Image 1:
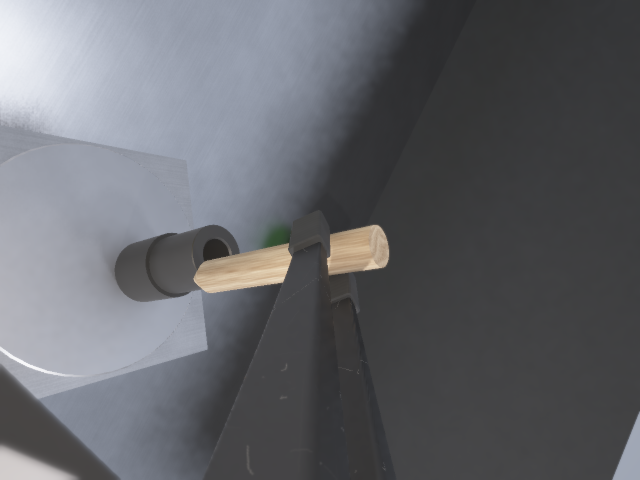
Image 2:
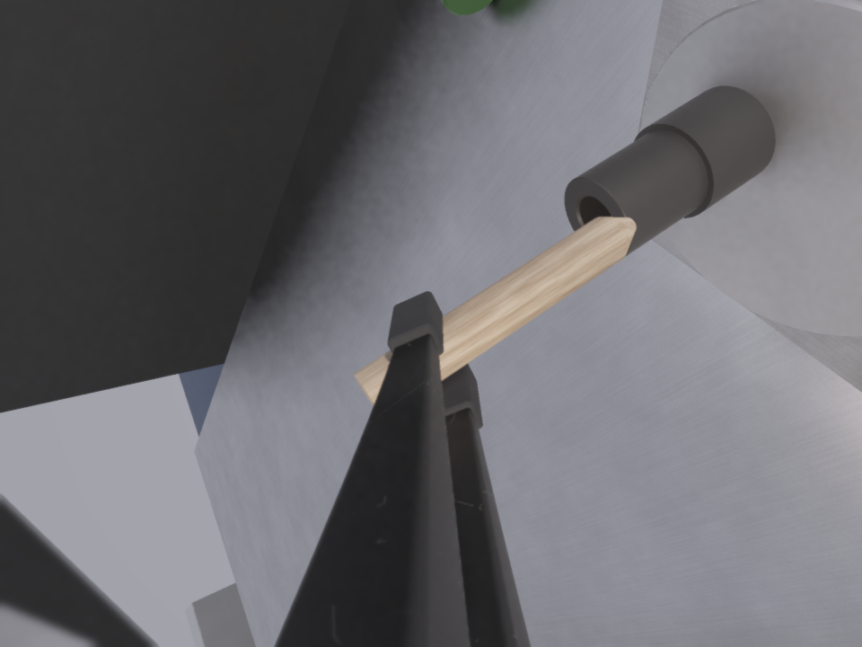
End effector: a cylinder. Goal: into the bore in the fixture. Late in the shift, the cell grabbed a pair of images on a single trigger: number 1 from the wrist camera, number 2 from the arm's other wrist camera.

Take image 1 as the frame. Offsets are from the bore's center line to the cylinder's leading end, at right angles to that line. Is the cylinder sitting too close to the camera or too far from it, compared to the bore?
Too close
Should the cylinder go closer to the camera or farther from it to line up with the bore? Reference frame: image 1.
Farther
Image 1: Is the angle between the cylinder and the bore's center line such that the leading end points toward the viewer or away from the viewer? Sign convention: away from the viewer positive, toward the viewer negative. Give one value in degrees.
0
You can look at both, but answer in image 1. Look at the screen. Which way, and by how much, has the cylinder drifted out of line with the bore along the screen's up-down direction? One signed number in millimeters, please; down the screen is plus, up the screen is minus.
+9 mm
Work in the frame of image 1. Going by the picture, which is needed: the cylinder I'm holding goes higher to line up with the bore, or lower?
higher
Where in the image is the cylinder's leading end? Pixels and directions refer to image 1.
(197, 278)
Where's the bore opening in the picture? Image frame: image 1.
(218, 255)
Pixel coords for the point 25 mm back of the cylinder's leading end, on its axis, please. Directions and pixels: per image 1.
(237, 271)
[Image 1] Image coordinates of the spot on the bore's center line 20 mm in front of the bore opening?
(247, 248)
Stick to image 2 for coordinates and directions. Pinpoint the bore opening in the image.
(595, 220)
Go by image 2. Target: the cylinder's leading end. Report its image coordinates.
(630, 224)
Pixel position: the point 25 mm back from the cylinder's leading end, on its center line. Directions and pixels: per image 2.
(564, 267)
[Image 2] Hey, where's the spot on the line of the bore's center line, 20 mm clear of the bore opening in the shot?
(547, 251)
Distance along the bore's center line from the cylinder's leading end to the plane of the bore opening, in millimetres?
1 mm
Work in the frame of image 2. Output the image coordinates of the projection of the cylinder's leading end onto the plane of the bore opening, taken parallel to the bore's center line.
(633, 222)
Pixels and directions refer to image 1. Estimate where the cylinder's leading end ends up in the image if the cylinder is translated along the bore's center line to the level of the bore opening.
(195, 279)
